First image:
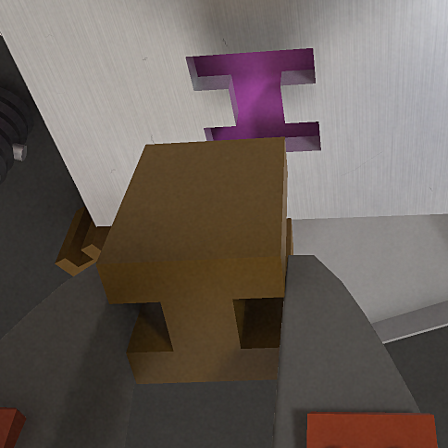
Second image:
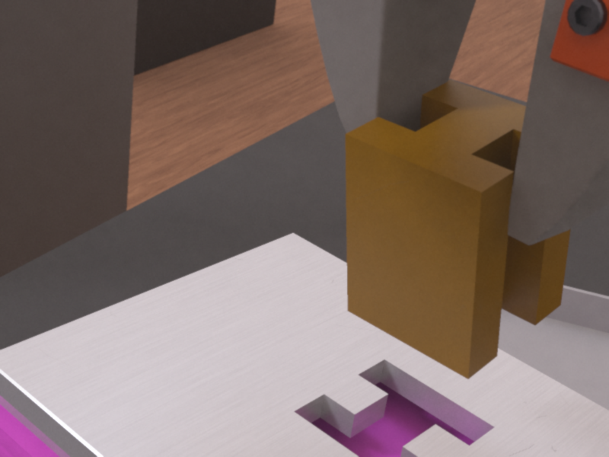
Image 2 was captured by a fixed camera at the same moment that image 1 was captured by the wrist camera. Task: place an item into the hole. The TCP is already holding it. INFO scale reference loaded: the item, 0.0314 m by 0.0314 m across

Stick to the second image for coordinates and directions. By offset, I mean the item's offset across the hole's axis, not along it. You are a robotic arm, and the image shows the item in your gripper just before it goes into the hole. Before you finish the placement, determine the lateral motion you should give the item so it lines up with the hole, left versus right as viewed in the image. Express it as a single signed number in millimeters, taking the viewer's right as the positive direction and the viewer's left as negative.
-7 mm
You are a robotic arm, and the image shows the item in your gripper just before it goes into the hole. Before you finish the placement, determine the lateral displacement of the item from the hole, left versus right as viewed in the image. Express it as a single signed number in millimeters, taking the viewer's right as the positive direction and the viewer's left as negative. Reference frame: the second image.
+7 mm
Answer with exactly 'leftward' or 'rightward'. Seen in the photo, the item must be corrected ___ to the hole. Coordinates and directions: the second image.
leftward
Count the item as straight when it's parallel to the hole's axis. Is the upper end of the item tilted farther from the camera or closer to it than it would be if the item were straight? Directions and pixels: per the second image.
closer
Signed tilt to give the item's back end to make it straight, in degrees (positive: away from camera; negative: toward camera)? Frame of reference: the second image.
+7°
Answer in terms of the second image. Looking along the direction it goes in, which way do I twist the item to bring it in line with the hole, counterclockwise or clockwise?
Twist it 2° counterclockwise.
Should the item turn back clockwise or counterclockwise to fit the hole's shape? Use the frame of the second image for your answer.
counterclockwise
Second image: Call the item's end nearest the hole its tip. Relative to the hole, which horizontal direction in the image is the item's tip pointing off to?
Right
